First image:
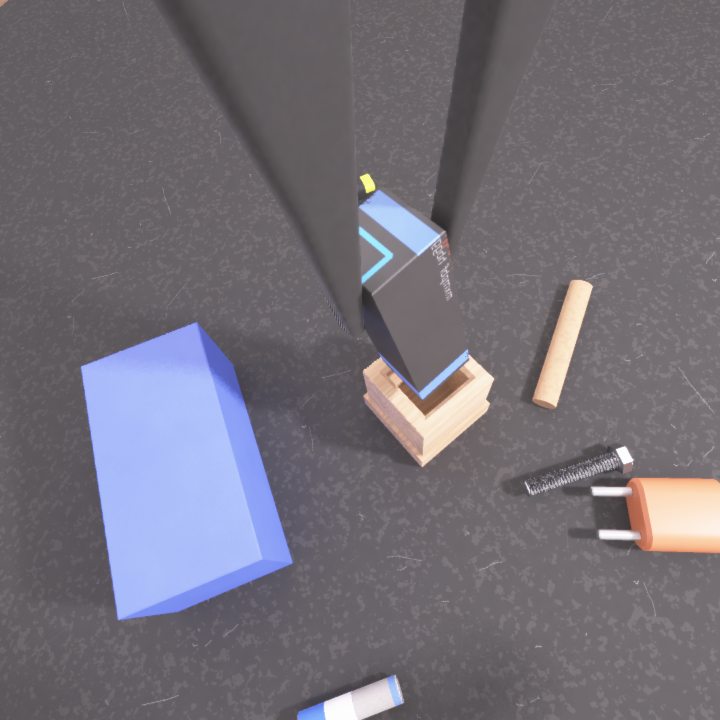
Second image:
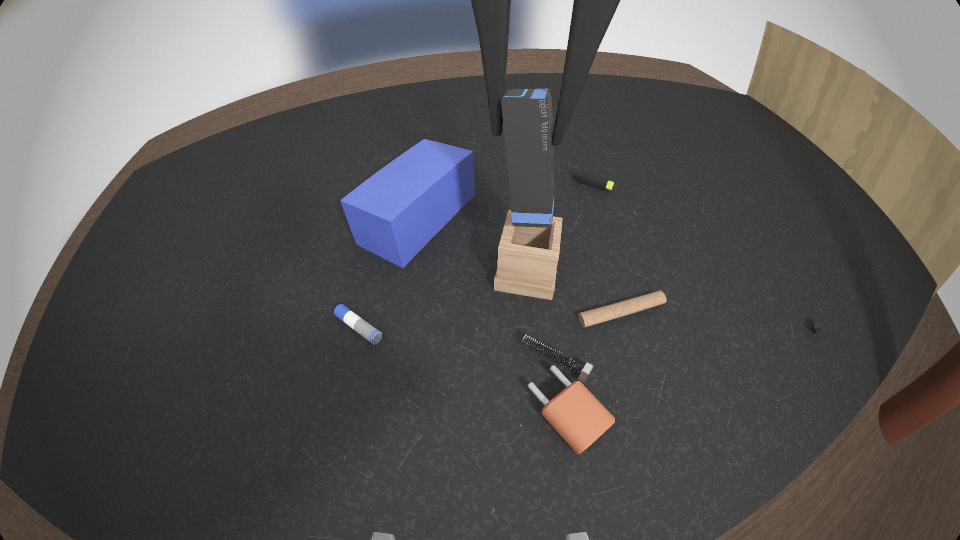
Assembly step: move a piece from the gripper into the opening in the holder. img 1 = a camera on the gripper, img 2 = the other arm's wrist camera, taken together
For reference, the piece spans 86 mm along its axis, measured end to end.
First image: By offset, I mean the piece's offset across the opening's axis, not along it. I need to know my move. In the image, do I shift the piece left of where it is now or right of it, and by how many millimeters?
Right of it, 1.0 mm
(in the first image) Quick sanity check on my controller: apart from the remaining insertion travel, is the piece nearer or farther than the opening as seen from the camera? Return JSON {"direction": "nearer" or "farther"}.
{"direction": "farther"}
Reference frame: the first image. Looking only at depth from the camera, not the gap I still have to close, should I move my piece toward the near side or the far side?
Toward the near side.
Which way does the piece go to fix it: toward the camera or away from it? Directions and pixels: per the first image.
Toward the camera, 0.9 mm.
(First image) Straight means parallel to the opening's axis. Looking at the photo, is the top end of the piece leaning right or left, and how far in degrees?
Left, 9.9°
